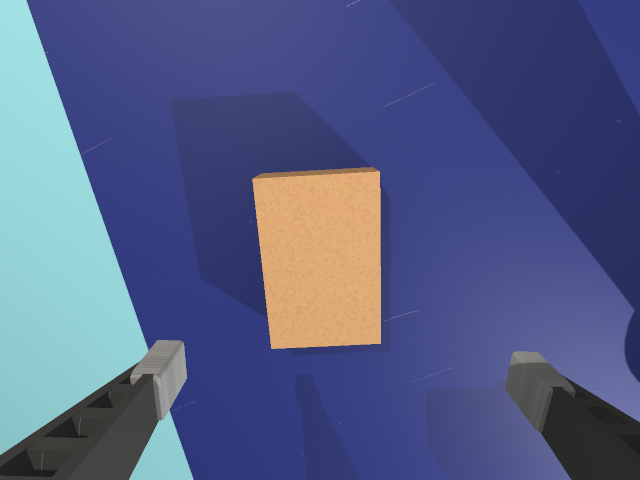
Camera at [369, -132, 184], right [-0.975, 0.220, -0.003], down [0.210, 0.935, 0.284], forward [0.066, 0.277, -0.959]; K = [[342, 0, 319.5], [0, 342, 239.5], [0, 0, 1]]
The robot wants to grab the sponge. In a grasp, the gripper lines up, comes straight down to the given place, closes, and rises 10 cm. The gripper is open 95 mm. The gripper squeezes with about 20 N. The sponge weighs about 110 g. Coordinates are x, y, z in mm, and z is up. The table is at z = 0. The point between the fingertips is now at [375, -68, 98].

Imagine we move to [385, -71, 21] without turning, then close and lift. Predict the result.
It's held firmly, and lifts cleanly.

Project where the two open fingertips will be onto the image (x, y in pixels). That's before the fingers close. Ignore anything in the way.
[224, 264] and [410, 270]

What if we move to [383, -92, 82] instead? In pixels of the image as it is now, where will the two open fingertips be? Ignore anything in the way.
[158, 272] and [453, 282]

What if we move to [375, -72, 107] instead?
[169, 368] and [523, 379]

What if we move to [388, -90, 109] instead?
[93, 321] and [473, 333]

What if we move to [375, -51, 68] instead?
[229, 349] and [470, 357]

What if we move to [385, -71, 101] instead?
[145, 365] and [478, 376]

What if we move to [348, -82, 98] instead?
[263, 301] and [602, 312]

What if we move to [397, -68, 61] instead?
[169, 313] and [405, 321]
